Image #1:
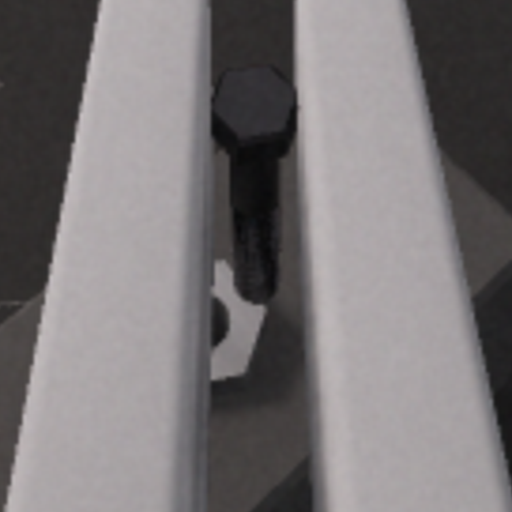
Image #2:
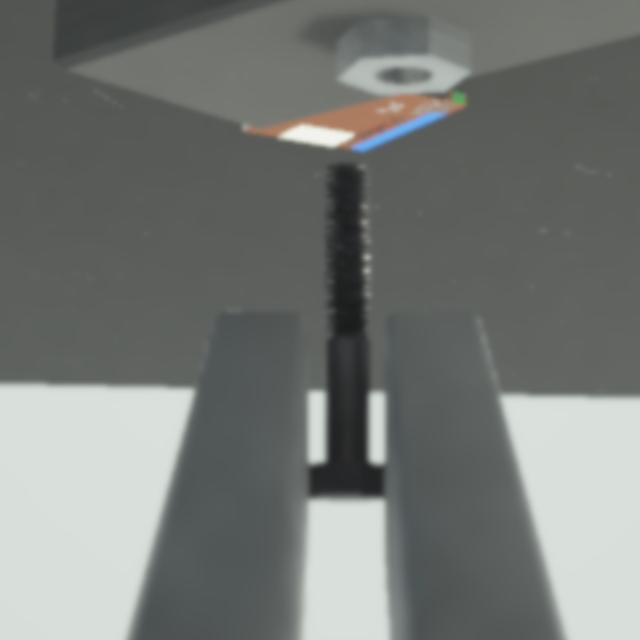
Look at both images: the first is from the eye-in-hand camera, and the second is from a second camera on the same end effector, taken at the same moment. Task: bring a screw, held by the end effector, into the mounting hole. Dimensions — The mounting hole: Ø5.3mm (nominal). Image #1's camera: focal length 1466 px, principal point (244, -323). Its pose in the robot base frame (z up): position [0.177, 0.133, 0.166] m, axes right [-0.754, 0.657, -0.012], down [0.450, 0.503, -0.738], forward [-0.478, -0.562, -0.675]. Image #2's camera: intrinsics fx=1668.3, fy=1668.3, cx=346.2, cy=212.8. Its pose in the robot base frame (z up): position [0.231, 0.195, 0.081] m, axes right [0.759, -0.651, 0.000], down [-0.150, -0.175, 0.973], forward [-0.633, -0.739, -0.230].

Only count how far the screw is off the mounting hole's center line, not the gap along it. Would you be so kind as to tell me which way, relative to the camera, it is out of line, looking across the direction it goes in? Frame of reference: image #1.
Toward the camera
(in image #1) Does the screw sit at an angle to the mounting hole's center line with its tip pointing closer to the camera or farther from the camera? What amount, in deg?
0°
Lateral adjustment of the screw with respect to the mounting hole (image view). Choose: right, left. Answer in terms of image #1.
Left
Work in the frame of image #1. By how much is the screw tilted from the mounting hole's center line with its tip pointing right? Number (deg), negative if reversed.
0
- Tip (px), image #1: (256, 282)
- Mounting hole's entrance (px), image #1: (201, 321)
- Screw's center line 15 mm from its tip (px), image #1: (255, 193)
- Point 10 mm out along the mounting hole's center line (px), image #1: (197, 269)
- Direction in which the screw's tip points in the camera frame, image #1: [0.01, 0.74, 0.67]
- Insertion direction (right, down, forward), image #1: [0.01, 0.74, 0.67]
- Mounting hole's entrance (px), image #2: (403, 75)
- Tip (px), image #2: (347, 168)
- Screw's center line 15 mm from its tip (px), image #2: (347, 340)
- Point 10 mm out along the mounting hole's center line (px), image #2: (404, 186)
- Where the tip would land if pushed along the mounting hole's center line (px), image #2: (347, 74)
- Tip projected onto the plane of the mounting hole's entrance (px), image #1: (256, 326)
